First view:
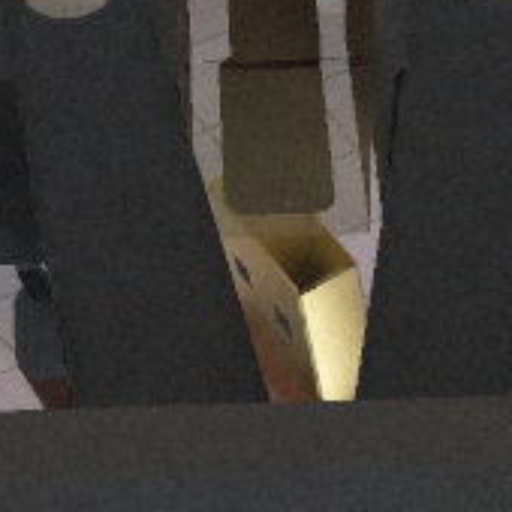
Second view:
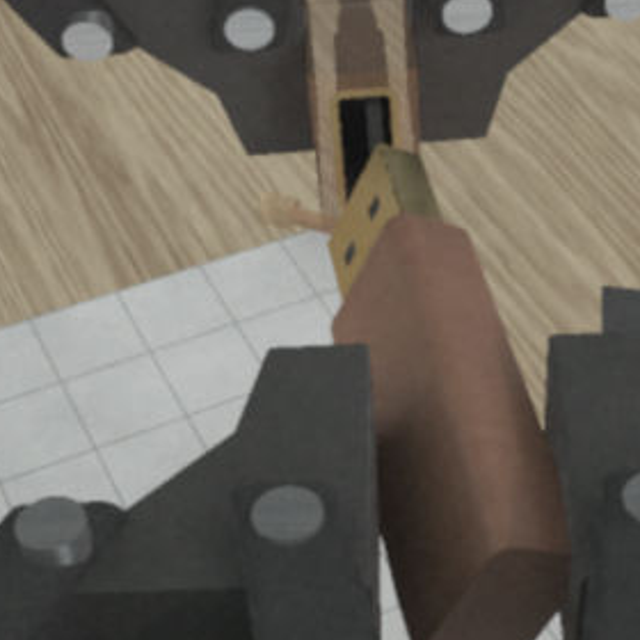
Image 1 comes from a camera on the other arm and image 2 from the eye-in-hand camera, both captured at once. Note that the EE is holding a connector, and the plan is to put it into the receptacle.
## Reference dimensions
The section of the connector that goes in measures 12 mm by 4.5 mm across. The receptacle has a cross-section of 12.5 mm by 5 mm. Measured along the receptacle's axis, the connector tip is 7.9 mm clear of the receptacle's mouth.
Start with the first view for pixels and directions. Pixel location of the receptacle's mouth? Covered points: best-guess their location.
[274, 129]
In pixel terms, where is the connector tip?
[278, 219]
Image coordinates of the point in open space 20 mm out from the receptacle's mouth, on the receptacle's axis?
[280, 344]
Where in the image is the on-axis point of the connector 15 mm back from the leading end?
[311, 370]
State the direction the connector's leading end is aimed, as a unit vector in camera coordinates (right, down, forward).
[-0.20, -0.81, -0.55]
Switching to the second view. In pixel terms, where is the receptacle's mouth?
[367, 152]
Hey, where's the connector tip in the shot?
[372, 199]
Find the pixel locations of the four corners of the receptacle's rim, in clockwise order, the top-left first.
[336, 98], [390, 94], [396, 202], [346, 206]
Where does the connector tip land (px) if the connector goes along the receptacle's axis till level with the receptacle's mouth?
[368, 151]
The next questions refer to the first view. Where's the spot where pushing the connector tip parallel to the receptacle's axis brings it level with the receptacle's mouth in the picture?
[276, 130]
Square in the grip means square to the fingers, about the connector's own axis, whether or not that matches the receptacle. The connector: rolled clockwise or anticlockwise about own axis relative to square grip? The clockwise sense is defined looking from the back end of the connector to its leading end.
Clockwise
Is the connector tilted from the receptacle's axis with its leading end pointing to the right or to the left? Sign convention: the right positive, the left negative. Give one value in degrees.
-8
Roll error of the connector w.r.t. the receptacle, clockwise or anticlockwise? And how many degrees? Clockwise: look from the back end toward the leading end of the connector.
Clockwise, 28°
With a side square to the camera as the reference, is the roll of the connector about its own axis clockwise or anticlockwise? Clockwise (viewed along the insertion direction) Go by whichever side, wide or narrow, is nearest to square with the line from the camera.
Clockwise
